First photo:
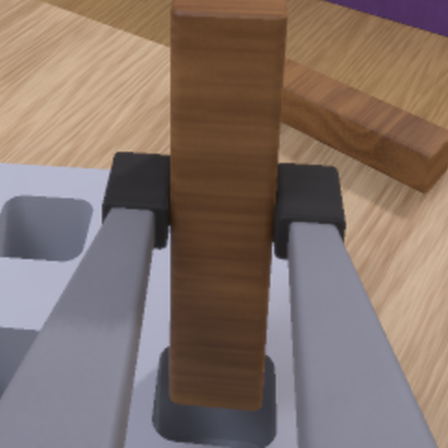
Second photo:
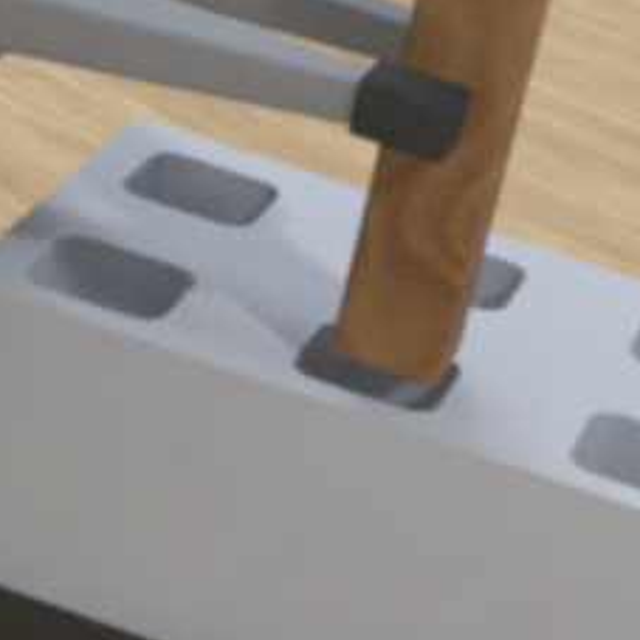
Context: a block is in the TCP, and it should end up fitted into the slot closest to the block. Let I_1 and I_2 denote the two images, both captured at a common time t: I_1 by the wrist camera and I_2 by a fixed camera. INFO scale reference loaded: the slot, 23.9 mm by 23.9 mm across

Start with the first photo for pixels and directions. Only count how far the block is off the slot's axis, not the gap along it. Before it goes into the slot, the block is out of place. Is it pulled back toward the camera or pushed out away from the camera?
Pushed out
